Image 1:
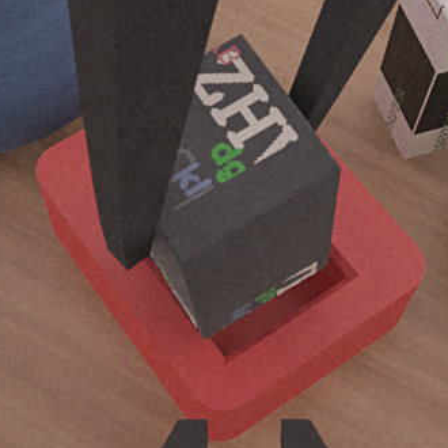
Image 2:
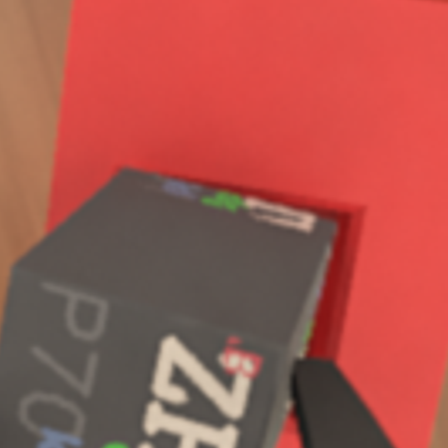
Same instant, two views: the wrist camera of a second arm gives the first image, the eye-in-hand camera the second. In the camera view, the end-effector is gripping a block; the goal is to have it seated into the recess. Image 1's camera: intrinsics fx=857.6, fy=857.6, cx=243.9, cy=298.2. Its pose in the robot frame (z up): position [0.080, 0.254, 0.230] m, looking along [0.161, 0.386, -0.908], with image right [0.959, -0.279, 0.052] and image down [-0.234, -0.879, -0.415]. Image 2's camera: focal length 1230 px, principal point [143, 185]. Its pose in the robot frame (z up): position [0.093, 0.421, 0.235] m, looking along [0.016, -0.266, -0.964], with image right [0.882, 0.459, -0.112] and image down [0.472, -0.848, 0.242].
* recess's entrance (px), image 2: [219, 305]
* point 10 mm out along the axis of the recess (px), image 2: [216, 324]
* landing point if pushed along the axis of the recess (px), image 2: [208, 285]

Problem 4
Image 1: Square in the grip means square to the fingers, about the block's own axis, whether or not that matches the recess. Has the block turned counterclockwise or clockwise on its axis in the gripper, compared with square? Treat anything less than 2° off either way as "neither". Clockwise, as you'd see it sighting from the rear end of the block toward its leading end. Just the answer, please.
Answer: clockwise
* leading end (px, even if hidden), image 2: [207, 292]
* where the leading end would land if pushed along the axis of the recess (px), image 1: [228, 252]
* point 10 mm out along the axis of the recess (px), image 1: [244, 238]

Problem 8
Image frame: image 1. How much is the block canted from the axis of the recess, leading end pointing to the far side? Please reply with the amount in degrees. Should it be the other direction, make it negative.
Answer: 6.9

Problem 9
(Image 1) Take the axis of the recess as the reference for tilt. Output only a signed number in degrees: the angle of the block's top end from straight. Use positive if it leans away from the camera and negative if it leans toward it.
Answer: -6.9
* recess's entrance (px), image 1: [242, 256]
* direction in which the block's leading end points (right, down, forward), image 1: [0.04, 0.31, 0.95]
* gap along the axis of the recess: 3 mm

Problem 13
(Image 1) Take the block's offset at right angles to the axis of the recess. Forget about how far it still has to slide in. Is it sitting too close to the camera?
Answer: No

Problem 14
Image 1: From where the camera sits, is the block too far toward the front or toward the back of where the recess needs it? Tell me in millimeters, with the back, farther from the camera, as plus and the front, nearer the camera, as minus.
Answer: +1 mm

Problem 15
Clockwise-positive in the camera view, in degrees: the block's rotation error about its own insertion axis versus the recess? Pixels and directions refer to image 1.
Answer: 4.0°

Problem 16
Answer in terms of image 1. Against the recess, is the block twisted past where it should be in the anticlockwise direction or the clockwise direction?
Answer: clockwise
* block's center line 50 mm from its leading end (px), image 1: [214, 156]
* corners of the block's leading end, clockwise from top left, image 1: [136, 227], [250, 160], [323, 265], [205, 337]
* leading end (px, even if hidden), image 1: [228, 246]

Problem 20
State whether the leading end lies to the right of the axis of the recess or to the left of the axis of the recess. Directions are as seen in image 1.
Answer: left
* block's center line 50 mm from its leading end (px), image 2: [130, 414]

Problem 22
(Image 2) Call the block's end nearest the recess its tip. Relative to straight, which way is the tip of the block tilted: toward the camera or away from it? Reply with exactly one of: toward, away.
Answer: toward

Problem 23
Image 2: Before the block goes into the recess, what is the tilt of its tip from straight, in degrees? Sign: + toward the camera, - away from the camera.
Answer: +2.1°
